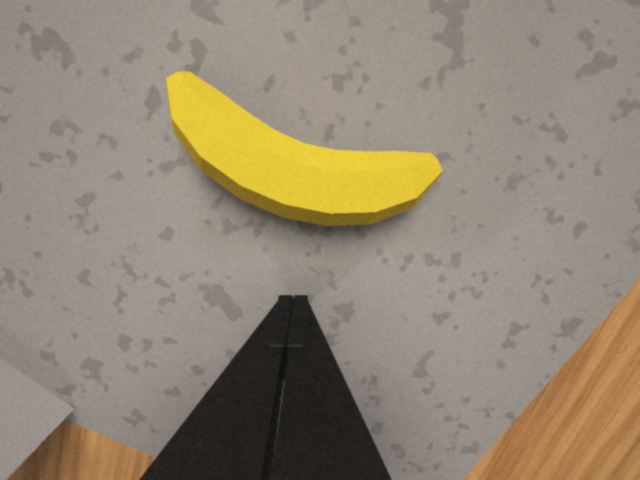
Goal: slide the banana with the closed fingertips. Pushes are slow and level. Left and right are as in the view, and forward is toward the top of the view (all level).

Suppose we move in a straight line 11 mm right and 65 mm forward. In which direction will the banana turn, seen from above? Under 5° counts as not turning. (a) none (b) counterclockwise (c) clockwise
b

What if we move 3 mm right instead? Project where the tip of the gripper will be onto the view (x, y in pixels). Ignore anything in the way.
(300, 309)
